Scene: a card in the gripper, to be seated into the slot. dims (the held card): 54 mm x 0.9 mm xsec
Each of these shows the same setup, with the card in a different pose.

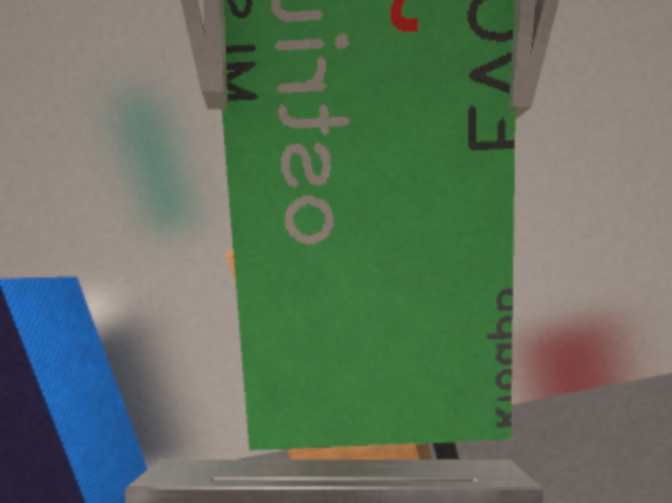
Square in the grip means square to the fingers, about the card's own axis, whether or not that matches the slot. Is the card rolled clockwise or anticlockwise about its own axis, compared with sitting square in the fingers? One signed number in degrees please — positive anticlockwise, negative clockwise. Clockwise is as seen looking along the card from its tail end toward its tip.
-7.2

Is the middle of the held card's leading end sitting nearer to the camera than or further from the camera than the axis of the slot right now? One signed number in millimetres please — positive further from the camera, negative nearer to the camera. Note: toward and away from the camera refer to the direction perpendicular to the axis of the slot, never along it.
+0.6

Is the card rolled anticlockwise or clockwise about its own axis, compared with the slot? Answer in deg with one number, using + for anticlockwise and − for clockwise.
-0.4
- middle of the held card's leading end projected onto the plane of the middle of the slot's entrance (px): (379, 478)

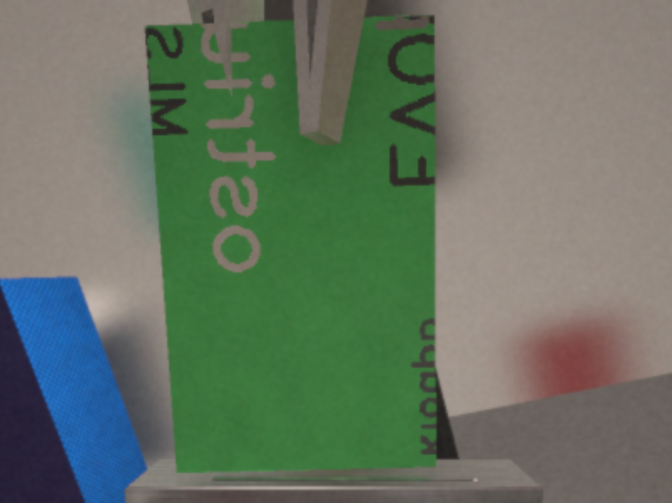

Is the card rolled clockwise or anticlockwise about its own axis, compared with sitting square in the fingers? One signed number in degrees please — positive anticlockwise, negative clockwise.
+28.7

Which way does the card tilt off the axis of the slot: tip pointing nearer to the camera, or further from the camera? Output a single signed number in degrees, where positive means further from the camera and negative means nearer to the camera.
-2.8

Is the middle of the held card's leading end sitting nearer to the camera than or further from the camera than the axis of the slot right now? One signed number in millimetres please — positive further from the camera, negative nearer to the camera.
+0.3

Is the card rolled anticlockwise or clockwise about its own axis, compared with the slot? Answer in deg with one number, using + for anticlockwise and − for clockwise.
-0.6
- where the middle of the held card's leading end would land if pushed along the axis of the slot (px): (306, 479)

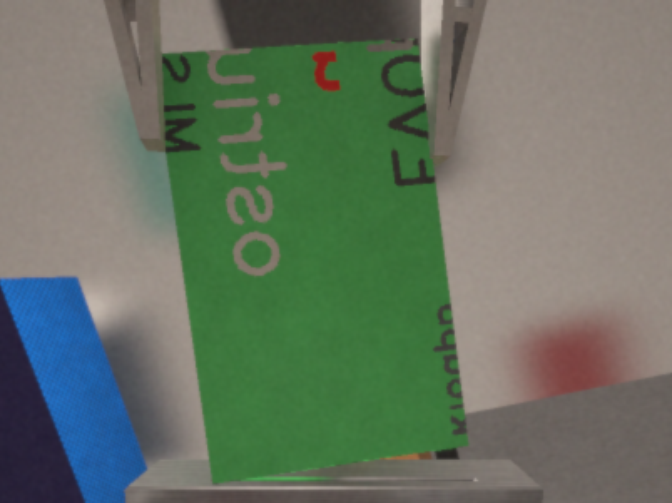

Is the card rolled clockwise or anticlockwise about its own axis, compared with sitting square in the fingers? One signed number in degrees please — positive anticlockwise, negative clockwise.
-4.2

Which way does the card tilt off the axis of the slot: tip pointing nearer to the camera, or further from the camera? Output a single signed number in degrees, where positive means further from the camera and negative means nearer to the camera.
-8.4

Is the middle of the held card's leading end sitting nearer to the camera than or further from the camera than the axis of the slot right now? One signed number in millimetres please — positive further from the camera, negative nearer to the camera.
+0.2

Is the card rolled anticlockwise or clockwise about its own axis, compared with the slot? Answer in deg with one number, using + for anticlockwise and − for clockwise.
+7.0
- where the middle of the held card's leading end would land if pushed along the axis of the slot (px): (343, 479)
